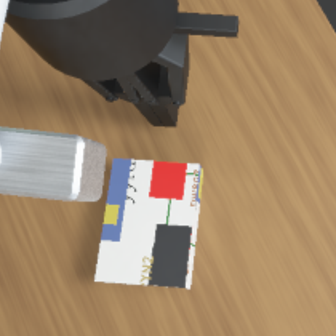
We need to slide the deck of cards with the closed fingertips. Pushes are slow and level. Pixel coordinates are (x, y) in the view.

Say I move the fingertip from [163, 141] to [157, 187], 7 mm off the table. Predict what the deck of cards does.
It slides along with almost no turn.
